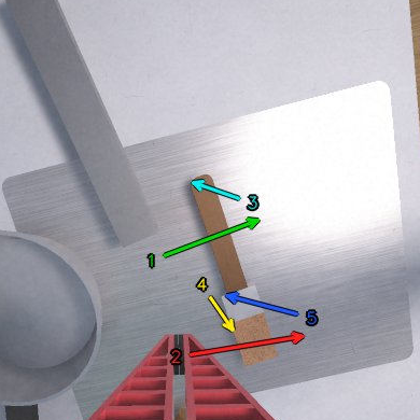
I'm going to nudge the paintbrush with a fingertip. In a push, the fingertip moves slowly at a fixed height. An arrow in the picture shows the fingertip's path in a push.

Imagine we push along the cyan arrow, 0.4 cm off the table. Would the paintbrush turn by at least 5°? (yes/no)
yes
